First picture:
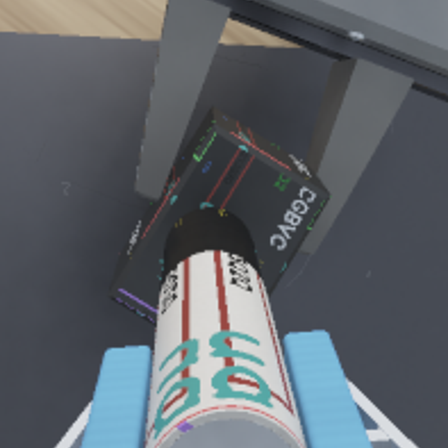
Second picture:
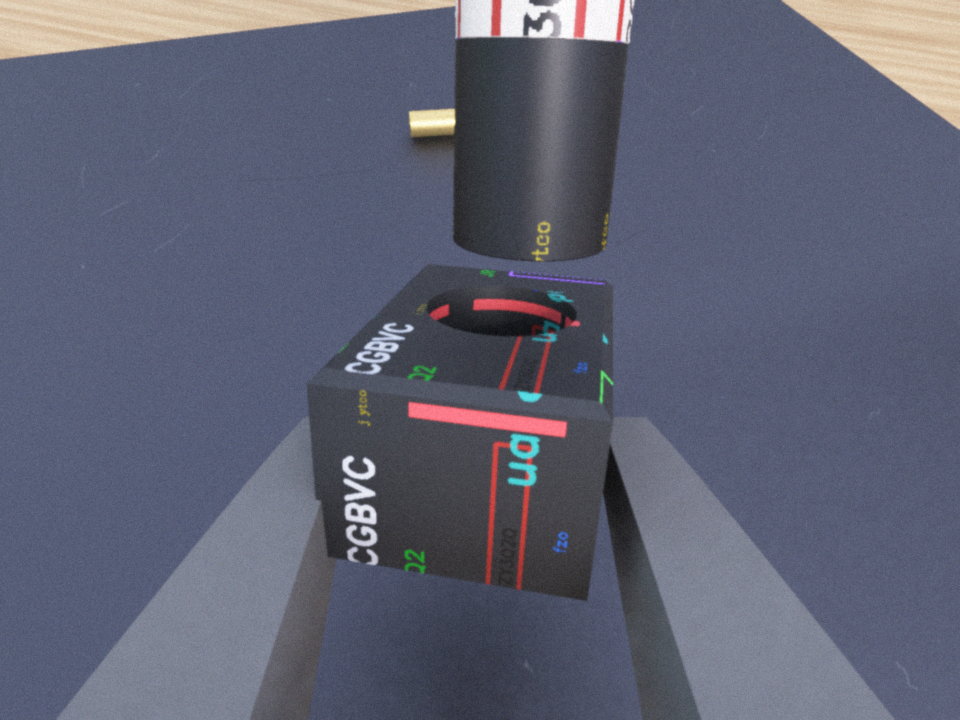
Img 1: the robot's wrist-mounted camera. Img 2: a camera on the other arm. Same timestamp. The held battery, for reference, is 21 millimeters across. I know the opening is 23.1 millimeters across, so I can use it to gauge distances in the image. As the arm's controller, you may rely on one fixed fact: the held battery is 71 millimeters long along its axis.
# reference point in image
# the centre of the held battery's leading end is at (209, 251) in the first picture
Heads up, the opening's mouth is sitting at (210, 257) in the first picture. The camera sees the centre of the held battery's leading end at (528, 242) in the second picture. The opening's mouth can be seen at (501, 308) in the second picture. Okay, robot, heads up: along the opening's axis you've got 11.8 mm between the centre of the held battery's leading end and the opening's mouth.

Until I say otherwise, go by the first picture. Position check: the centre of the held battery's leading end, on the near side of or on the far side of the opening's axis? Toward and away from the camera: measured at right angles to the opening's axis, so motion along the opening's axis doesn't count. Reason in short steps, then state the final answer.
The first picture: tip at (209, 251), opening at (210, 257)
The second picture: tip at (528, 242), opening at (501, 308)
Let g be the gap along the axis, d the offset away from the first picture's camera, and s the offset to the right in the first picture
s ≈ -0.3 mm
In the first picture it looks -1.3 mm out along the axis: 0.39 g + 0.92 d = -1.3
In the second picture it looks 9.2 mm out along the axis: 0.94 g + 0.29 d - 0.15 s = 9.2
Solving: g = 11.7 mm, d = -6.4 mm
=> near side

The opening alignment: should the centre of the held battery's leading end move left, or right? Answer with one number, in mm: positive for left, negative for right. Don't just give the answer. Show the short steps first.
Tip at (209, 251), opening at (210, 257)
Gap along the axis ≈ 11.8 mm
Pushed straight in, it lands at (208, 232)
Its miss has a component of 1.2 px left
Scale that way ≈ 3.94 px/mm
Offset = 1.2 / 3.94 = 0.3 mm
=> -0.3

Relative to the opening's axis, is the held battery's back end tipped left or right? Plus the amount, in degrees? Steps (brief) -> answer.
Tip at (209, 251)
50 mm back along its center line: (219, 389)
If it were straight, that would be at (215, 390)
The difference has a component of 4.1 px right
At about 6.62 px/mm, that's 4.1 / 6.62 = 0.6 mm
Its back end leans asin(0.6 / 50) = 1° that way, so its tip points left
=> 1 degree right

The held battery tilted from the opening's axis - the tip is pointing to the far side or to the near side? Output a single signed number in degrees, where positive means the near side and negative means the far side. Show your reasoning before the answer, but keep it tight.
Tip at (209, 251)
50 mm back along its center line: (219, 389)
If it were straight, that would be at (215, 390)
The difference has a component of 0.0 px to the far side
At about 6.65 px/mm, that's 0.0 / 6.65 = 0.0 mm
Its back end leans asin(0.0 / 50) = 0° that way
=> 0

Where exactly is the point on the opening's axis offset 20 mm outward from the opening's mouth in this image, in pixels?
(212, 296)

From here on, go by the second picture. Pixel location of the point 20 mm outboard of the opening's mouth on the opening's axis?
(509, 174)

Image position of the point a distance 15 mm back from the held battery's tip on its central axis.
(536, 127)

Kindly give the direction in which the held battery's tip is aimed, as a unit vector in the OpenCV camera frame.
[-0.03, 0.91, 0.41]

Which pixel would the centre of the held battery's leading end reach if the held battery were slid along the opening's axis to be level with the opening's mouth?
(523, 322)
